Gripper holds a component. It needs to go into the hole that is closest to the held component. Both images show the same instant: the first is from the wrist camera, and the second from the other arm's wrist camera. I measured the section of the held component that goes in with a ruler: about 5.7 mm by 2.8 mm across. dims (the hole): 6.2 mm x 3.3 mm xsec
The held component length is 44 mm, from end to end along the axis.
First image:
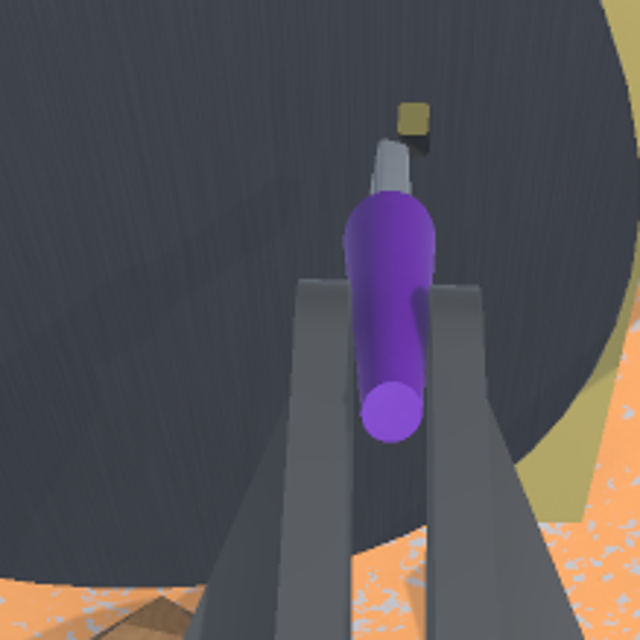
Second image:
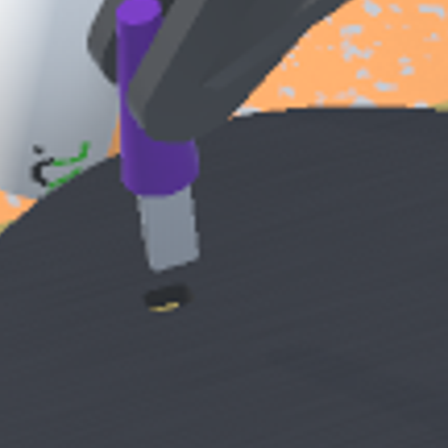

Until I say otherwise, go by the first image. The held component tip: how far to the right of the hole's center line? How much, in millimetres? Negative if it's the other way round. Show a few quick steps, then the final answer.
Tip at (388, 170), hole at (414, 130)
Gap along the axis ≈ 11.2 mm
Pushed straight in, it lands at (385, 101)
Its miss has a component of 27.1 px to the left
Scale that way ≈ 10.06 px/mm
Offset = 27.1 / 10.06 = 2.7 mm
Answer: -2.7
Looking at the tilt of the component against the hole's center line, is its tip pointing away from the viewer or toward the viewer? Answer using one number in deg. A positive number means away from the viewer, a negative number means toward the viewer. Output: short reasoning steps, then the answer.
Tip at (388, 170)
30 mm back along its center line: (390, 314)
If it were straight, that would be at (399, 407)
The difference has a component of 81.8 px toward the viewer
At about 9.61 px/mm, that's 81.8 / 9.61 = 8.5 mm
Its tail end leans asin(8.5 / 30) = 16° that way, so its tip points away from the viewer
Answer: 16
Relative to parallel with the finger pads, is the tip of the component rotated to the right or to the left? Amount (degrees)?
0°
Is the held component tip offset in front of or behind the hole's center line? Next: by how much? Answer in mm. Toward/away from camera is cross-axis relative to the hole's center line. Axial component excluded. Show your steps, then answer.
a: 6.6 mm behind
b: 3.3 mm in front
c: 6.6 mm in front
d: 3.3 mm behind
The first image: tip at (388, 170), hole at (414, 130)
The second image: tip at (173, 256), hole at (168, 297)
Let g be the gap along the axis, d the offset away from the first image's camera, and s the offset to the right in the first image
s ≈ -2.7 mm
In the first image it looks 3.5 mm out along the axis: 0.56 g + 0.83 d + 0.02 s = 3.5
In the second image it looks -0.6 mm across the axis (right is positive): 0.74 d - 0.67 s = -0.6
Solving: g = 11.2 mm, d = -3.3 mm
Answer: b
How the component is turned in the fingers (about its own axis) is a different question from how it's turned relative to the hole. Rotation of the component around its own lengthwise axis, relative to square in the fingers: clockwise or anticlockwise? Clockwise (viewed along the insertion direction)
clockwise
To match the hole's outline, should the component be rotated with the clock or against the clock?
against
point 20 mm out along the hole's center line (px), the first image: (423, 260)
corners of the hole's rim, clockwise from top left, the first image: (398, 101), (432, 103), (429, 157), (397, 155)
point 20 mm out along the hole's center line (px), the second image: (197, 179)
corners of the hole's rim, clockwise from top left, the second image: (139, 294), (184, 281), (198, 300), (152, 313)
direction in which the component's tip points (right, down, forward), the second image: [0.25, 0.56, 0.79]
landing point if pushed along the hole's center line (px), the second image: (157, 320)
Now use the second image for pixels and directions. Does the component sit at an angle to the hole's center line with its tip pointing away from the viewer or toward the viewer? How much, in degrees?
11° away
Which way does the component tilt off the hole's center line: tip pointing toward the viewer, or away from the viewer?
away
